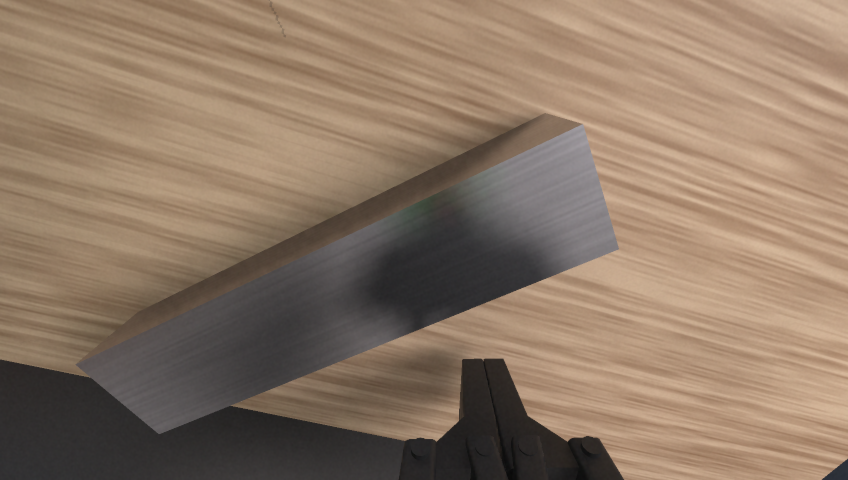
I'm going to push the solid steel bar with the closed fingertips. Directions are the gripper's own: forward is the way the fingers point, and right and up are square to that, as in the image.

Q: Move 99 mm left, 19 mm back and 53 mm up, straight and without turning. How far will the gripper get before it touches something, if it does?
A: About 33 mm
